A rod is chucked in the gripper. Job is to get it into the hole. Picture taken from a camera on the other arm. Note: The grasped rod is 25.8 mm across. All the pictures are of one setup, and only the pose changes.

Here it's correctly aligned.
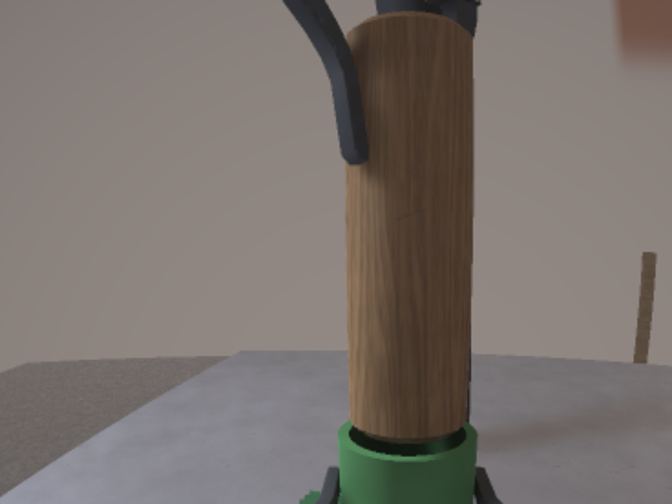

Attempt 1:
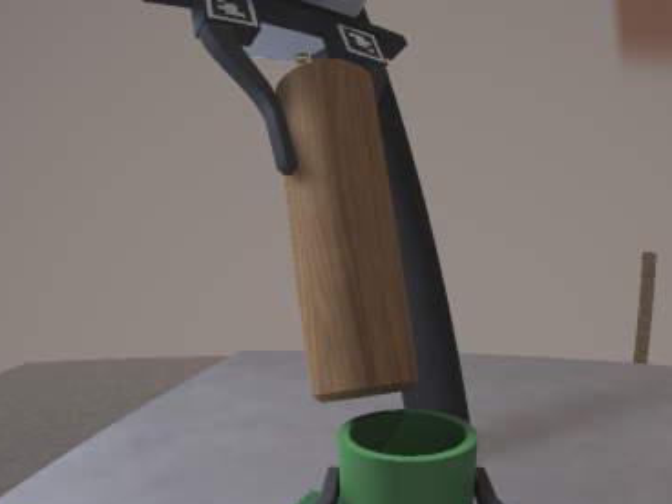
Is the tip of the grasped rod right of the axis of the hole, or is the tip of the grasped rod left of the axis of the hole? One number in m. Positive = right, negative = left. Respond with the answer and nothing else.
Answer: -0.0096
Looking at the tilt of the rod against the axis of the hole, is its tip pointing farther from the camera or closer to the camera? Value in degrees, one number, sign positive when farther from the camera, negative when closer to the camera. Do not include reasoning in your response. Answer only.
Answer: -16.2
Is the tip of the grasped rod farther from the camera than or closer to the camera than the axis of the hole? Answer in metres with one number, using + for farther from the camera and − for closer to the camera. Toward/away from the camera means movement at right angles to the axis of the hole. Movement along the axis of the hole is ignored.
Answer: +0.0103

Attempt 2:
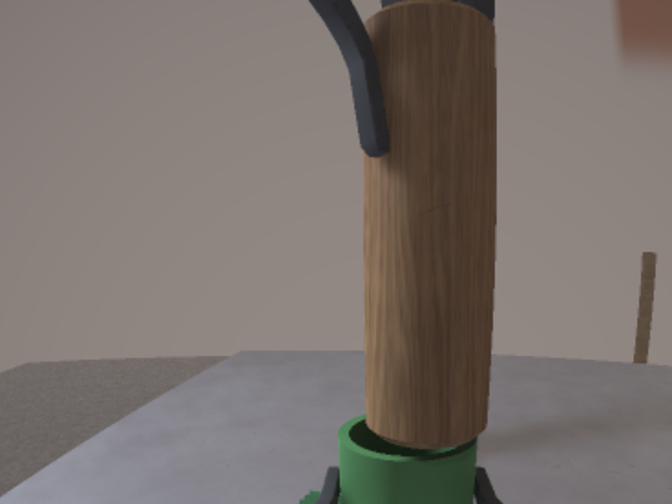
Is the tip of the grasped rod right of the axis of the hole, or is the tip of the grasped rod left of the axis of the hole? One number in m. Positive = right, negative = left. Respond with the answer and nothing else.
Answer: +0.0041
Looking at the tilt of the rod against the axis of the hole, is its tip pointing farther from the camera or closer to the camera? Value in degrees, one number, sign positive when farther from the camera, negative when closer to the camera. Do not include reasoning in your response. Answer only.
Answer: 0.0
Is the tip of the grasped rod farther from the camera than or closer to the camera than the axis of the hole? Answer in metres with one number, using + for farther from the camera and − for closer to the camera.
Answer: -0.0043

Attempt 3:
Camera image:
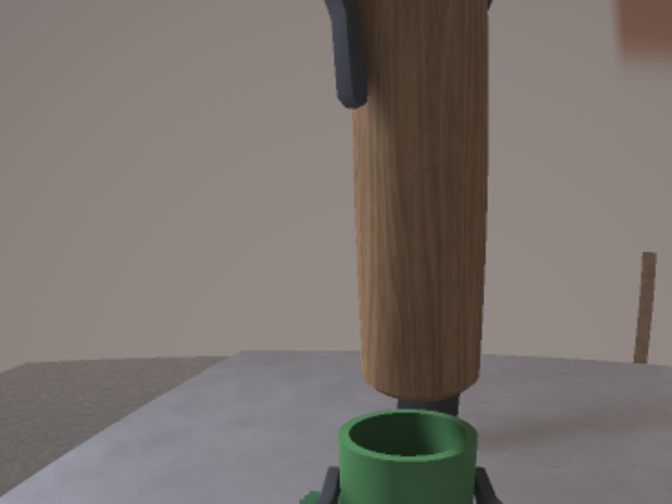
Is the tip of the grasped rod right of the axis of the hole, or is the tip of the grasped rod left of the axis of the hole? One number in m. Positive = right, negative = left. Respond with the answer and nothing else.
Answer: +0.0027
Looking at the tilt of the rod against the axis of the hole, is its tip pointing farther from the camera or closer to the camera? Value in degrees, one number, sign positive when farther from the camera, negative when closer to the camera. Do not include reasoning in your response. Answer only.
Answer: +9.3
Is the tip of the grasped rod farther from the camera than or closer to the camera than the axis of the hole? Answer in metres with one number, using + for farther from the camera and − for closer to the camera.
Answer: +0.0025

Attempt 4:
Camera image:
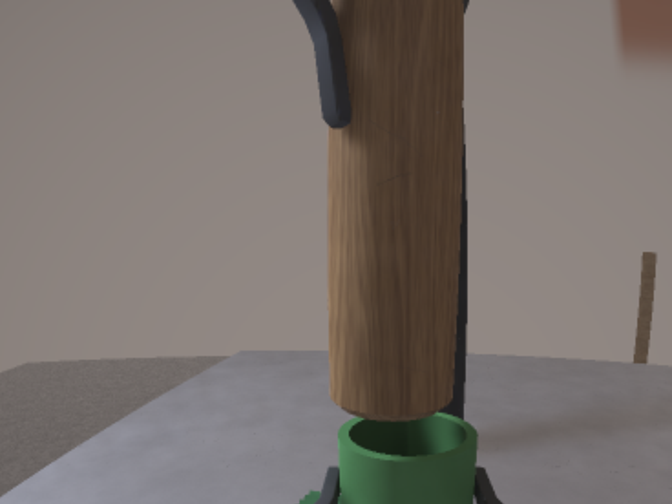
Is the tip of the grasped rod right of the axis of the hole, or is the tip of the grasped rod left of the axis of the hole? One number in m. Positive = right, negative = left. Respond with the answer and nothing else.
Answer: -0.0037
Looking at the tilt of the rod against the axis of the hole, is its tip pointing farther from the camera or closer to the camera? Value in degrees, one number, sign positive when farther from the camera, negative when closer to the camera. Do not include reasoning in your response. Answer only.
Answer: +1.0
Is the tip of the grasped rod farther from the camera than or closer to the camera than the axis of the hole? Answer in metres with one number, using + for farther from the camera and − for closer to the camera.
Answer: -0.0037

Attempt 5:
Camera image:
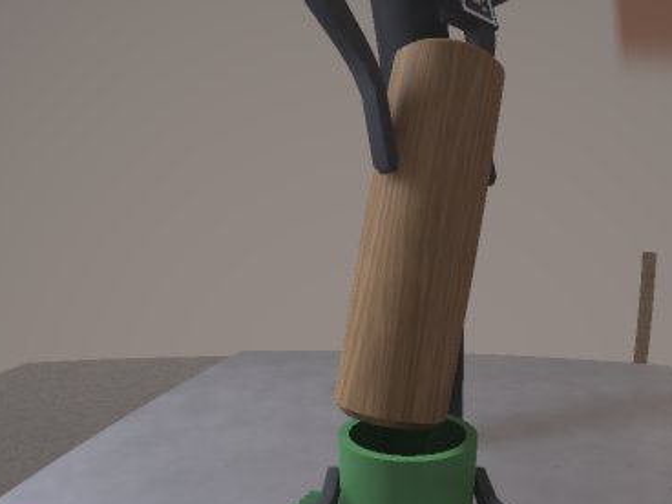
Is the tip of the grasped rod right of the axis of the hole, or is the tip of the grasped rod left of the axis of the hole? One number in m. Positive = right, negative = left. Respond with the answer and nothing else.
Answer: -0.0043
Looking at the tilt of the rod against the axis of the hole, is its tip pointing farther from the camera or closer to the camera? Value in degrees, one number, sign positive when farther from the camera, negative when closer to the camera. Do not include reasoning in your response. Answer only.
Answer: -8.2
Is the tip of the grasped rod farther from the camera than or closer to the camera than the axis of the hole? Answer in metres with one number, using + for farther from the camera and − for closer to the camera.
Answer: +0.0031

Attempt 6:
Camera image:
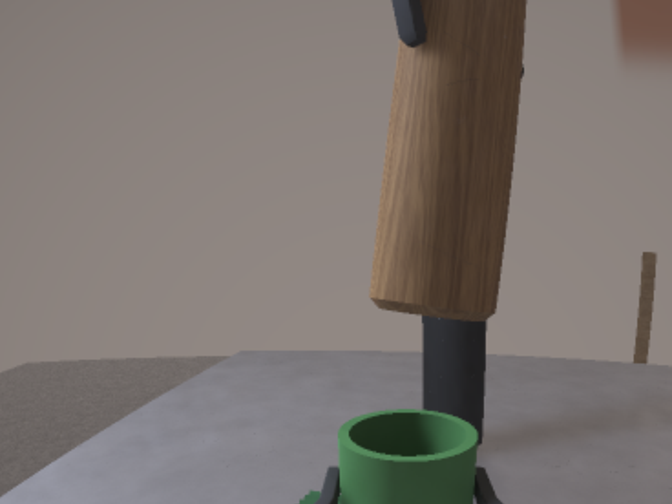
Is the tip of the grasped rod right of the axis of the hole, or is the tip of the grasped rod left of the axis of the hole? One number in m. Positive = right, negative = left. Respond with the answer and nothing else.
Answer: +0.0046
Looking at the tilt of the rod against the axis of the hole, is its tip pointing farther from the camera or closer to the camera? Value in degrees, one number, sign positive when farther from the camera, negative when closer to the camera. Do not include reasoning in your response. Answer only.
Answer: -5.2
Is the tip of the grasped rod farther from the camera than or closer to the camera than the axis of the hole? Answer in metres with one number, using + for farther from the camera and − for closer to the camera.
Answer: -0.0028
